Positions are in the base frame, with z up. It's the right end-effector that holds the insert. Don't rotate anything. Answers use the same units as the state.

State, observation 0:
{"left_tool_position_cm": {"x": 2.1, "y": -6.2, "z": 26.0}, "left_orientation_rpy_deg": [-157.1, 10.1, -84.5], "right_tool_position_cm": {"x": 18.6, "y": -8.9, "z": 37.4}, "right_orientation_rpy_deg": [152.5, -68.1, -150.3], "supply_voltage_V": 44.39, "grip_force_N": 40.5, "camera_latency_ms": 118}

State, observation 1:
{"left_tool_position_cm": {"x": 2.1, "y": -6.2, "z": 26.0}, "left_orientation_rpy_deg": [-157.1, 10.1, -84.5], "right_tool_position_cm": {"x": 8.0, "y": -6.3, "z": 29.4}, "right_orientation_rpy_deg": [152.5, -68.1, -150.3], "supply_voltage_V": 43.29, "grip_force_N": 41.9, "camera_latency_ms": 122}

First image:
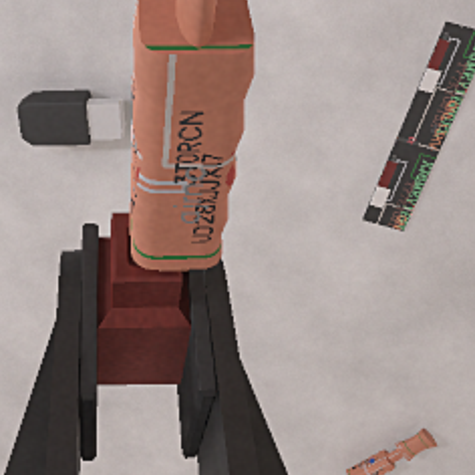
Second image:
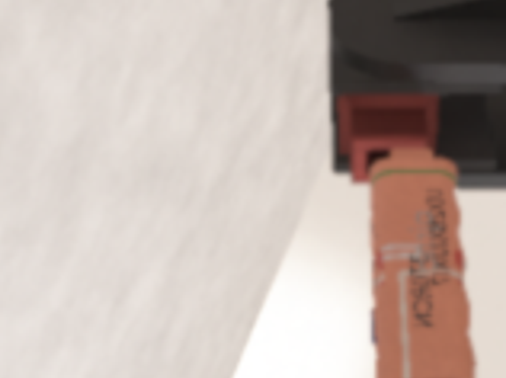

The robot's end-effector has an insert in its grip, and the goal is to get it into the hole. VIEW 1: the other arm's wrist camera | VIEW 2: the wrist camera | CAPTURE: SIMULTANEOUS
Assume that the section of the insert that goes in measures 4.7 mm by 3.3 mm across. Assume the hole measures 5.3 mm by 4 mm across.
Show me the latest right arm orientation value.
[152.5, -68.1, -150.3]

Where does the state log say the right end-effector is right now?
{"x": 8.0, "y": -6.3, "z": 29.4}
